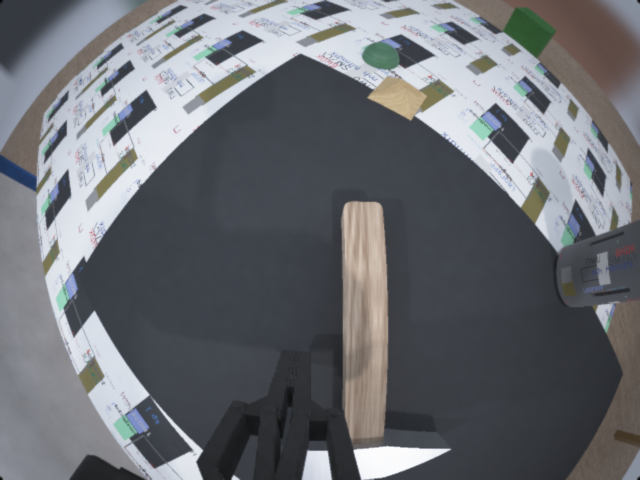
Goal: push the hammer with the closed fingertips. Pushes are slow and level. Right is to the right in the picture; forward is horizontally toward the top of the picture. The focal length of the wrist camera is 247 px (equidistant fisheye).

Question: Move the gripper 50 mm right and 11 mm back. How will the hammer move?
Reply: It slides, and turns clockwise by about 25° (seen from above).

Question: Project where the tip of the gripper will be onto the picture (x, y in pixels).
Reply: (375, 376)

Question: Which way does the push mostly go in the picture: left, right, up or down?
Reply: right

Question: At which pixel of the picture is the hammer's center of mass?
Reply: (356, 445)

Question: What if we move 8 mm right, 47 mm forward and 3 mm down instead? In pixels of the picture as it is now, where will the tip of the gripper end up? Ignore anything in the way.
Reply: (309, 289)

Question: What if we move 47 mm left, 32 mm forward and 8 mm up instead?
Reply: (220, 309)

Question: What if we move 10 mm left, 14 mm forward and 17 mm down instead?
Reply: (284, 336)
